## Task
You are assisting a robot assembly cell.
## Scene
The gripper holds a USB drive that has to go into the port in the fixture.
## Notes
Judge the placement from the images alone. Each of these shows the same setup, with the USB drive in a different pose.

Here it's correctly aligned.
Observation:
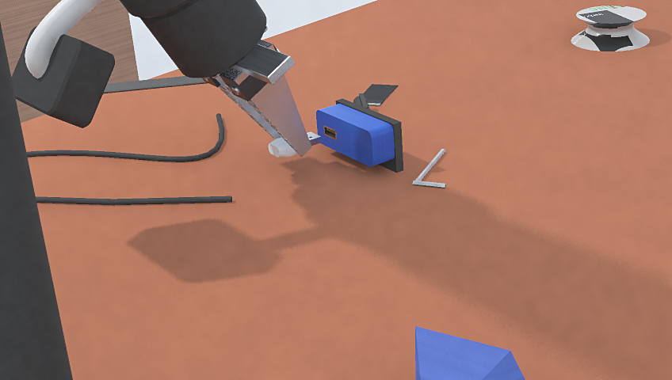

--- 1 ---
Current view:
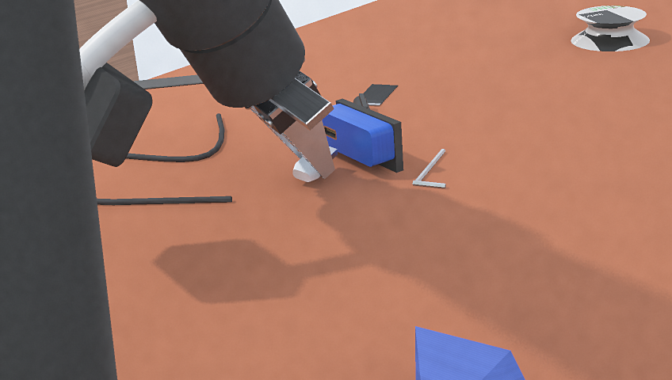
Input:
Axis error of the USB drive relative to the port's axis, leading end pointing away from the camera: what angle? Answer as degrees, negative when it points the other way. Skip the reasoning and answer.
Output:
14
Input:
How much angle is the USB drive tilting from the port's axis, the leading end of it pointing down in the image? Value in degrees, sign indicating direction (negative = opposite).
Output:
-18
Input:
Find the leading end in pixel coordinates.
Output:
[329, 149]
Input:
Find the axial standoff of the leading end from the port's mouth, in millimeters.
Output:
9.6

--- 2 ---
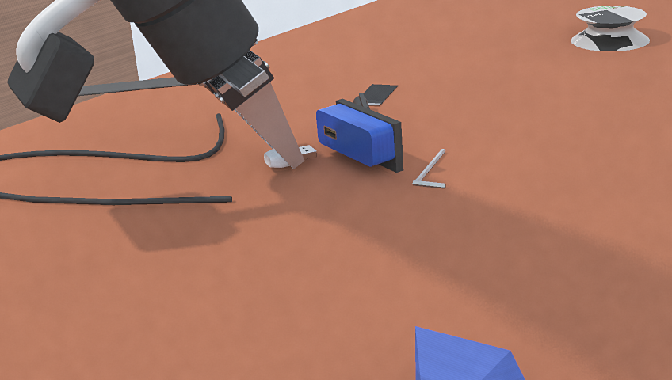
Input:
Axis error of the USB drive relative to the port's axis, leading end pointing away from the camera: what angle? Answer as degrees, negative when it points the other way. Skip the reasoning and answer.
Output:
-10
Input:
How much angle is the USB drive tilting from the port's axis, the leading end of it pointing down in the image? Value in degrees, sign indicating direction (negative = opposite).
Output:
6
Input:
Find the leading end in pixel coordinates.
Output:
[313, 151]
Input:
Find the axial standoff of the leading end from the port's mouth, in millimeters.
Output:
9.5

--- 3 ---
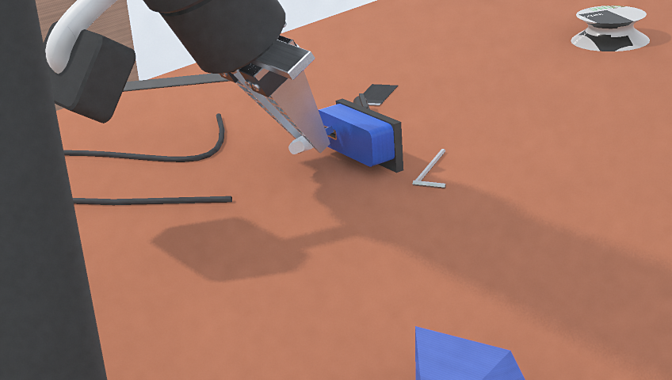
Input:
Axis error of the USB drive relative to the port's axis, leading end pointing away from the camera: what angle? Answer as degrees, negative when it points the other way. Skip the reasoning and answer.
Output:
18
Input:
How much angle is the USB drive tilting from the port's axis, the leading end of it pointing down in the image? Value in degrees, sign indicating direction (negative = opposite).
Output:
-7
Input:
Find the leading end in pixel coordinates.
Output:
[326, 131]
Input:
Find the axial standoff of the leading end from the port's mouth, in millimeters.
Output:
2.5

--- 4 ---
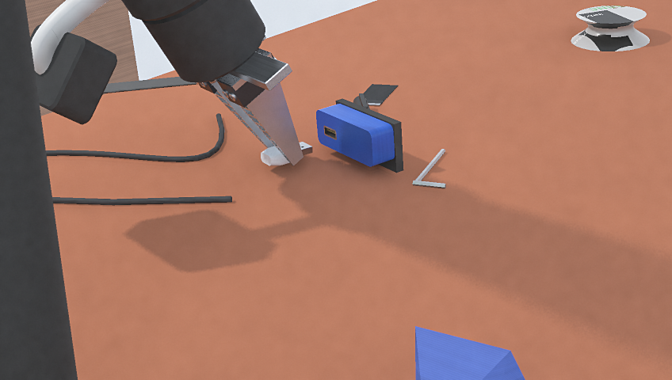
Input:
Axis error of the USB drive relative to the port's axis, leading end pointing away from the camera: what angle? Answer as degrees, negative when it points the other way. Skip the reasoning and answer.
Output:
0
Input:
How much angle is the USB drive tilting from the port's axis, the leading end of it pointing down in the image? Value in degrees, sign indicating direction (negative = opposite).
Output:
2
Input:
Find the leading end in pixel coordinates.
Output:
[307, 147]
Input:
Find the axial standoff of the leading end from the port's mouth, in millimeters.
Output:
11.1

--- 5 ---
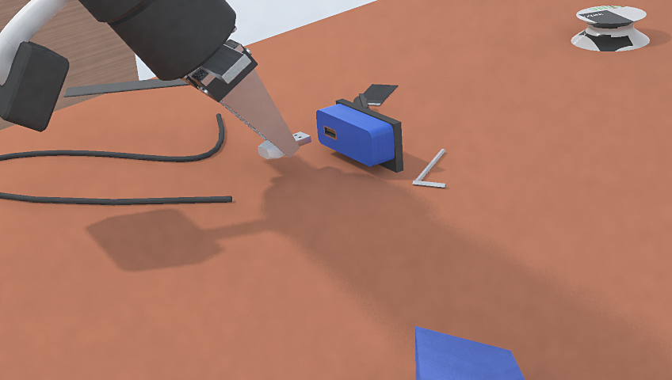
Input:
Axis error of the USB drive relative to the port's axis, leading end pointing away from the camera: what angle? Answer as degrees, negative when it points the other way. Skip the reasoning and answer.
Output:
-1
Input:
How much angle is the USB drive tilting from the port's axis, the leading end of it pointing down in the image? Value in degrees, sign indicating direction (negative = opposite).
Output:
-3
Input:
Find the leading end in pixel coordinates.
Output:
[305, 136]
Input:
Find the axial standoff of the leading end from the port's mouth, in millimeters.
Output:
20.0
